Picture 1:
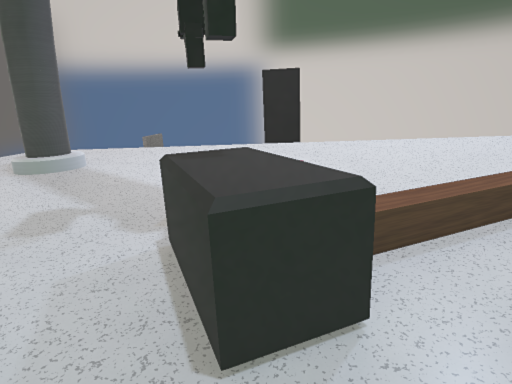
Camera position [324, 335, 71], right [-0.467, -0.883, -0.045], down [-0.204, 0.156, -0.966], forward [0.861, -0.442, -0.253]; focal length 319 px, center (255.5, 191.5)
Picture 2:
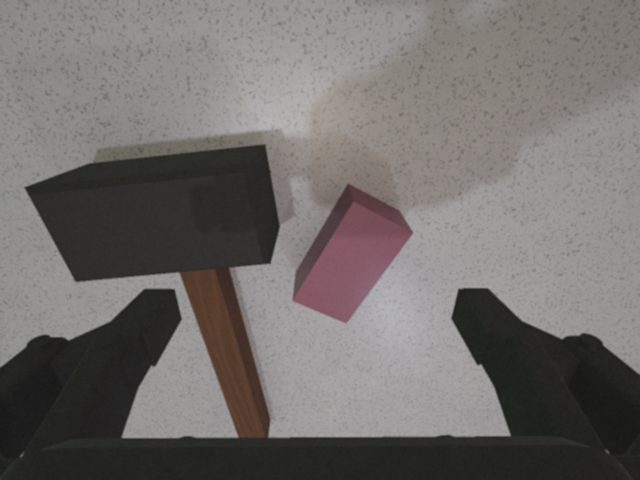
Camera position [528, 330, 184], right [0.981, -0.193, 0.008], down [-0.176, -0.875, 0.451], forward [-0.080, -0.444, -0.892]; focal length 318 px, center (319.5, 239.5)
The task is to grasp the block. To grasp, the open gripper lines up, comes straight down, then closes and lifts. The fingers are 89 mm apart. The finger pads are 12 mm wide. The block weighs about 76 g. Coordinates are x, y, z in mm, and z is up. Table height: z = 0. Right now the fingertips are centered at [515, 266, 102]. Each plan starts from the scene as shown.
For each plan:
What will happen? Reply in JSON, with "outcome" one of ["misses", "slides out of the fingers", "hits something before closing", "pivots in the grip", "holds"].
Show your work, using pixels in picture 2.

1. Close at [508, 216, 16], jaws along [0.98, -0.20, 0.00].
Open fingertips: [252, 283] and [392, 283]
Their height above the table: 16 mm
Way in: clear.
The fingers overlap it by 16 mm from their tips.
Width at the pads: 46 mm
Once gripped, the pads press on it about 15° from head-on.
Weight: about 76 g
Center of mass: [347, 254], 24 mm horizontally from the middle of where it's gripped
The pads can hold that.
Answer: {"outcome": "holds"}

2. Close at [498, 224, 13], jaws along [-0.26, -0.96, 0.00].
Open fingertips: [301, 326] and [308, 206]
Their height above the table: 13 mm
Way in: clear.
The fingers overlap it by 19 mm from their tips.
They meet a corner or a slope.
That's too steep for friction to hold.
Answer: {"outcome": "slides out of the fingers"}

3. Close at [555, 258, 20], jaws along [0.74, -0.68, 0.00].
Open fingertips: [321, 169] and [450, 247]
Their height above the table: 20 mm
Way in: clear.
The fingers overlap it by 12 mm from their tips.
Width at the pads: 36 mm
Once gripped, the pads press on it head-on.
Weight: about 76 g
Center of mass: [347, 254], 35 mm horizontally from the middle of where it's gripped
The pads can hold that.
Answer: {"outcome": "holds"}
